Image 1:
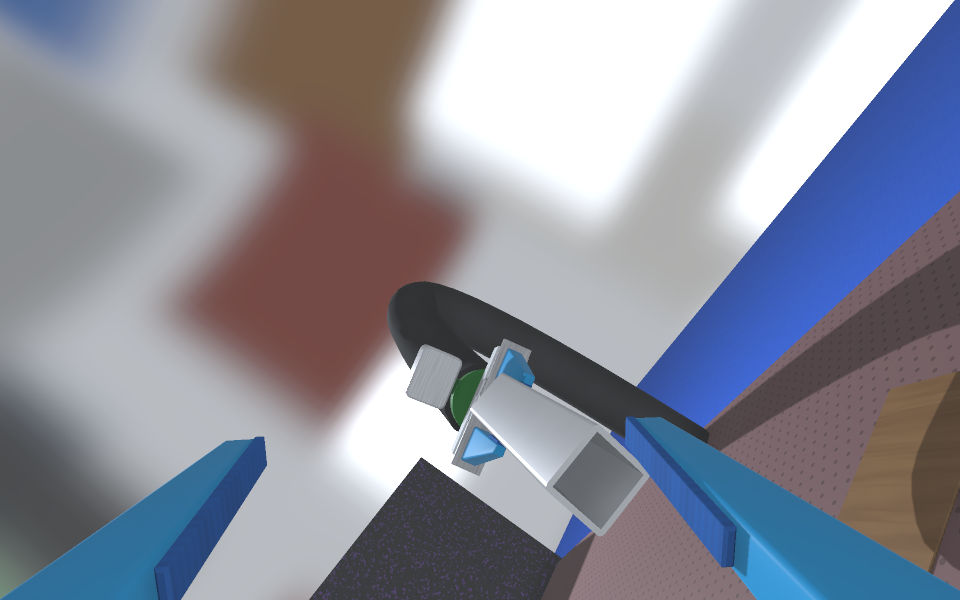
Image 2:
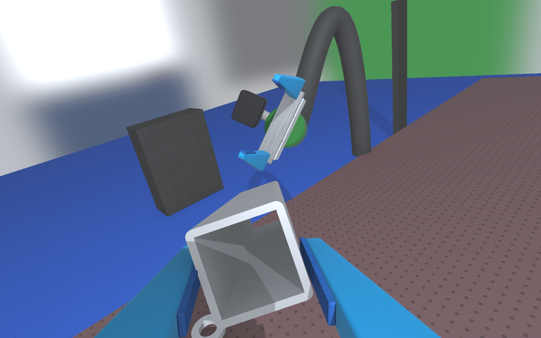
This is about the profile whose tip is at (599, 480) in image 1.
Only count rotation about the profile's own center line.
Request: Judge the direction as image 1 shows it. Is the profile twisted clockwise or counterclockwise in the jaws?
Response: clockwise
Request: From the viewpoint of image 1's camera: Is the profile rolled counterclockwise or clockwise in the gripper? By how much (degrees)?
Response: 17 degrees clockwise
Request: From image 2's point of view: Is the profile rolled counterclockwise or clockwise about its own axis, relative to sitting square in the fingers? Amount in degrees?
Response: 17 degrees counterclockwise
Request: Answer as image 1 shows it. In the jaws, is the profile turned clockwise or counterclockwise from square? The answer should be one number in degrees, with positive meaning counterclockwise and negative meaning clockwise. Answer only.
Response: -17
